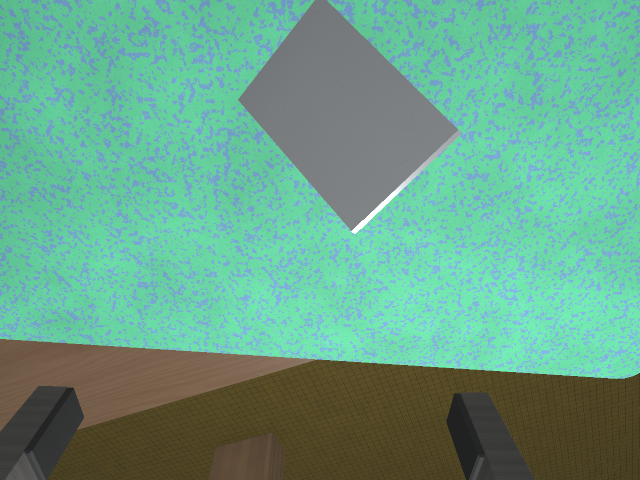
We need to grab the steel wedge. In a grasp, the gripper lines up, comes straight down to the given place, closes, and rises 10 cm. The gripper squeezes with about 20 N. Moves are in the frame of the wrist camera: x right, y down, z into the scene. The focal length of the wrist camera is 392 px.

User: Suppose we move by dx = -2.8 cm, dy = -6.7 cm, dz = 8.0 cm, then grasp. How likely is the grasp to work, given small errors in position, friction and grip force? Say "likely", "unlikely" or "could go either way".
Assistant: unlikely

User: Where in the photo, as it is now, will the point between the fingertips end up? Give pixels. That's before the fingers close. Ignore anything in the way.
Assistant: [232, 198]

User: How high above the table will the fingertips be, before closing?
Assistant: 1.4 cm

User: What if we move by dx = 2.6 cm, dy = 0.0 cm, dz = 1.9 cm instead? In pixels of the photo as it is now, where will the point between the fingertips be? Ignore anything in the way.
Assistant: [353, 381]

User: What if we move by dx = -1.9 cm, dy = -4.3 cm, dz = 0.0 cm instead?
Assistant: [200, 255]
